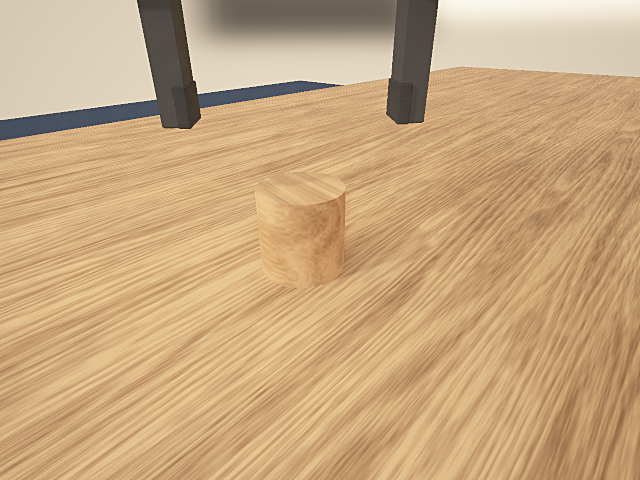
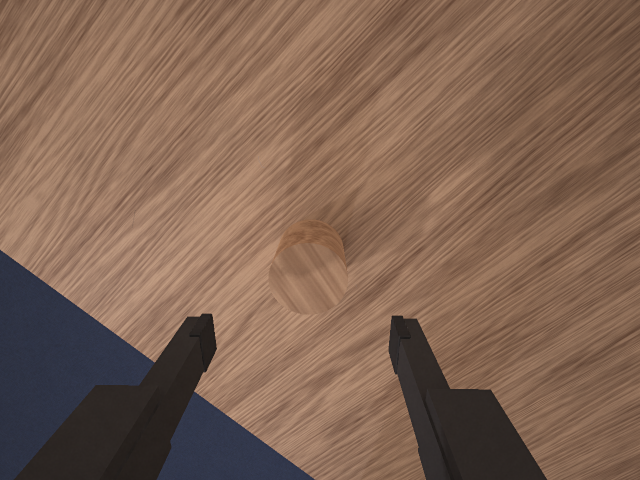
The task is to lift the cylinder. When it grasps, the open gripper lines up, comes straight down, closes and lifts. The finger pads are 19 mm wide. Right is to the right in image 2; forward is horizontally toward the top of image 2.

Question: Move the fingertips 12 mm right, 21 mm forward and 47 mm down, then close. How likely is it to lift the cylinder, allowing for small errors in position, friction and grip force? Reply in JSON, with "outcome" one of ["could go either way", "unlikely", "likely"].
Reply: {"outcome": "likely"}

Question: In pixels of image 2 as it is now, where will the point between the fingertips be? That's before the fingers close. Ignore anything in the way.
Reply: (324, 257)

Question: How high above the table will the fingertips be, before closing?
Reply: 38 mm

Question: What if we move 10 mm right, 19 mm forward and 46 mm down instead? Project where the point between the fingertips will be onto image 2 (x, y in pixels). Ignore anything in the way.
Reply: (322, 262)

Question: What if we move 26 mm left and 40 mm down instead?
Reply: (264, 293)
